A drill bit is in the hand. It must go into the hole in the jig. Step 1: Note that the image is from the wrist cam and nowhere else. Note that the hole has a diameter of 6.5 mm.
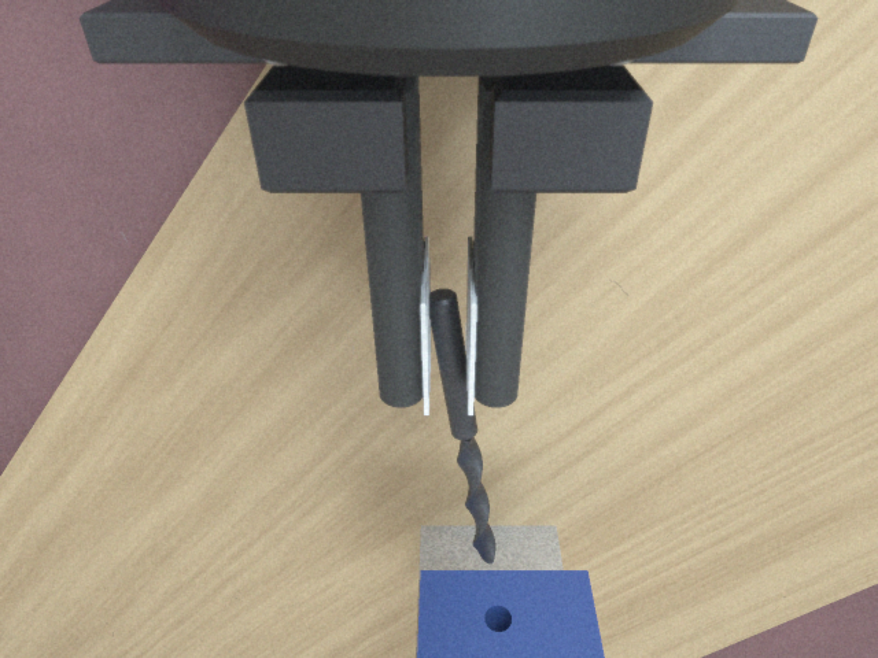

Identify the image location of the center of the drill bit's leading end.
(486, 555)
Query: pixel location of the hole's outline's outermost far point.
(499, 605)
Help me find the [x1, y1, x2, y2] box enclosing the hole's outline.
[484, 605, 511, 632]
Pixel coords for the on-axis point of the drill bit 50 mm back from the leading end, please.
(458, 397)
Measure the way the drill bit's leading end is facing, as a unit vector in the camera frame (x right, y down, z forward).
[0.14, 0.82, 0.55]
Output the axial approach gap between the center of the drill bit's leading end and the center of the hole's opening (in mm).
8.9 mm
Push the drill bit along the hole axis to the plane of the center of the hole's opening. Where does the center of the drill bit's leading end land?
(484, 576)
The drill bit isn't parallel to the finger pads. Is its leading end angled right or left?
right
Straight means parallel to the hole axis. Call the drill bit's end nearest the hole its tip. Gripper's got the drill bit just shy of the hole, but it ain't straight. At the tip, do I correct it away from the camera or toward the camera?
Away
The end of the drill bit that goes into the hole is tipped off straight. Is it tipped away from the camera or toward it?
toward
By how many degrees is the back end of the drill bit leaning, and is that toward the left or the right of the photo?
9°, toward the left.
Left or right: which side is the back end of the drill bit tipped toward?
Left
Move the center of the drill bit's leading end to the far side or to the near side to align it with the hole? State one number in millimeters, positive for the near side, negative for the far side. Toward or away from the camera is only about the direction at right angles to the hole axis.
10.5
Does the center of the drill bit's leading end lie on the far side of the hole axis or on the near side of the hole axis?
far side
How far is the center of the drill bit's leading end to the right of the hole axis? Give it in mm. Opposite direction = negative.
-4.1
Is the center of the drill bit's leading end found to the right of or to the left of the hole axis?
left
